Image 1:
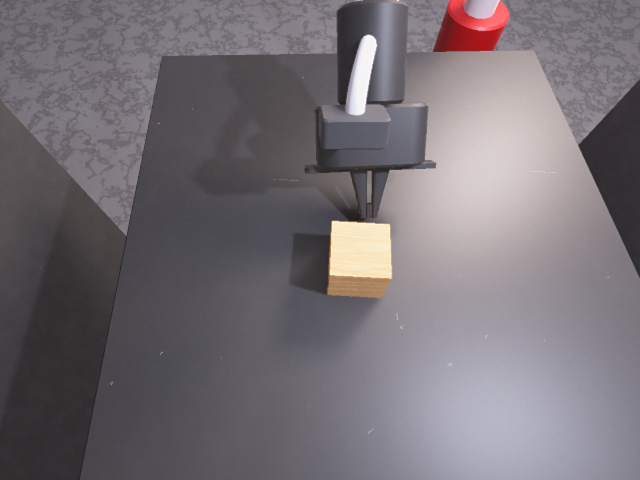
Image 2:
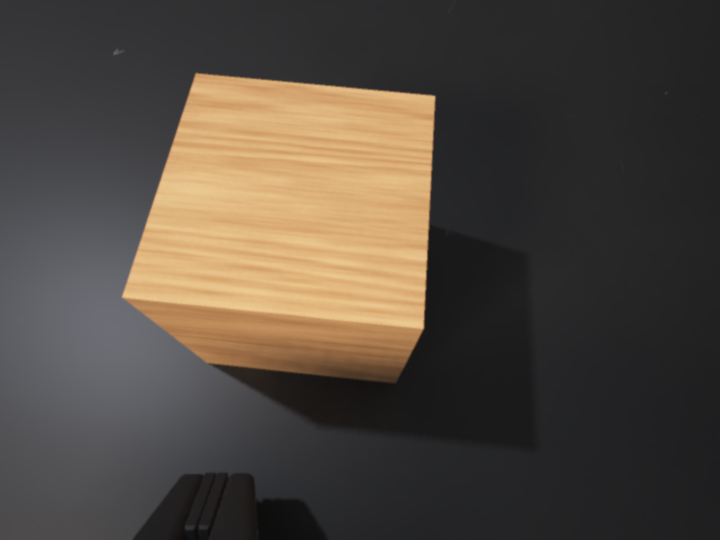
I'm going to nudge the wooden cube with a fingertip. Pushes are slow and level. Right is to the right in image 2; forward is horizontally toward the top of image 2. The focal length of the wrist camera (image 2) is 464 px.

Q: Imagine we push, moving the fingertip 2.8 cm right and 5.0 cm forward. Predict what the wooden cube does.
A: It slides, and turns counterclockwise by about 20° (seen from above).

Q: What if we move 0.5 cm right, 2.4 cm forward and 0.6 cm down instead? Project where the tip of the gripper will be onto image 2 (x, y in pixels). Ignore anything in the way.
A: (255, 379)

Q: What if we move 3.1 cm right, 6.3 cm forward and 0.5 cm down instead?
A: (357, 243)
